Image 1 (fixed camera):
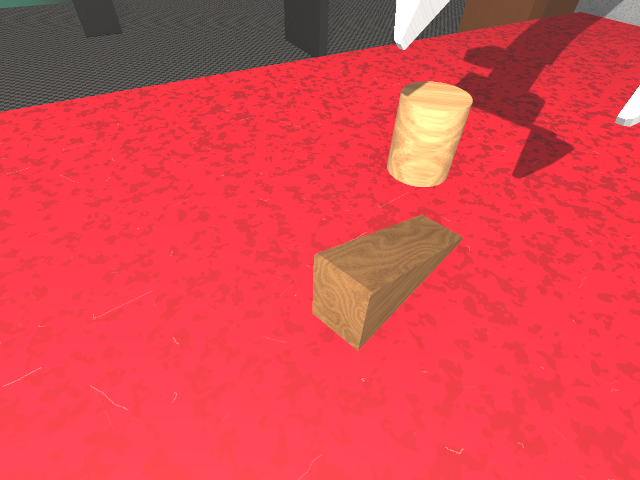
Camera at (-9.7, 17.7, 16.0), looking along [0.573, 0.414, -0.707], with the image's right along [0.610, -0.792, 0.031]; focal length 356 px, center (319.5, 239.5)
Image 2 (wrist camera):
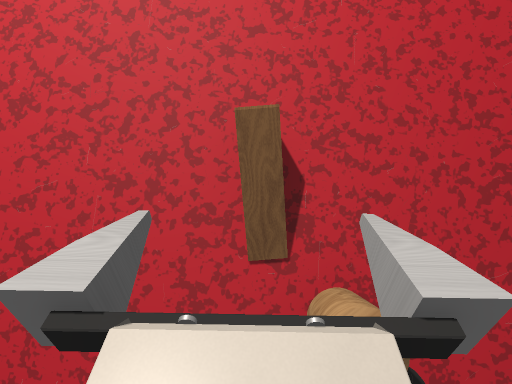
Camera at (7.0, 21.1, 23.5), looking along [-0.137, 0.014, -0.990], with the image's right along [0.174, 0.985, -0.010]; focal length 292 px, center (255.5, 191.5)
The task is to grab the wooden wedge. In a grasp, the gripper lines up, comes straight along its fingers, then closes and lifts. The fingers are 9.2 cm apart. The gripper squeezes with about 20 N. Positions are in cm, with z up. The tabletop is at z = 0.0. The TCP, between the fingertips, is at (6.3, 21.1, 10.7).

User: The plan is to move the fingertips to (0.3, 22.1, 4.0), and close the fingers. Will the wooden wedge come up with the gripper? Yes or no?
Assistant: No
